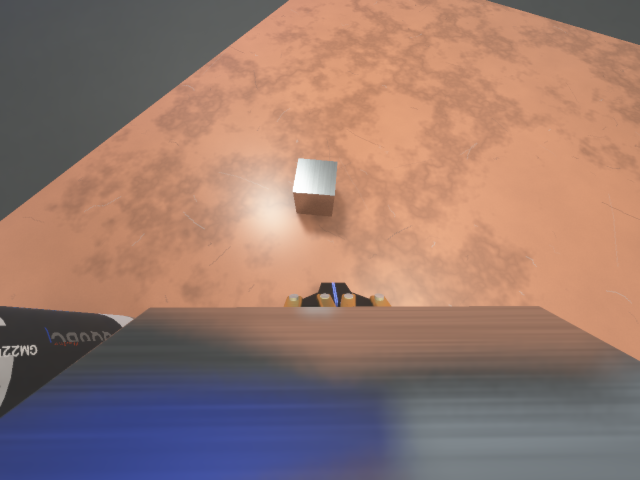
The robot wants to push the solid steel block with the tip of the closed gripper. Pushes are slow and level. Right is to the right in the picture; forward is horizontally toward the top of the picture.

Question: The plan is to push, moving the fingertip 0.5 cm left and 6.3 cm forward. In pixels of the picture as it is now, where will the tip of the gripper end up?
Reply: (323, 198)

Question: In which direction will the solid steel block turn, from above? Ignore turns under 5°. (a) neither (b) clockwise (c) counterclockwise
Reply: c
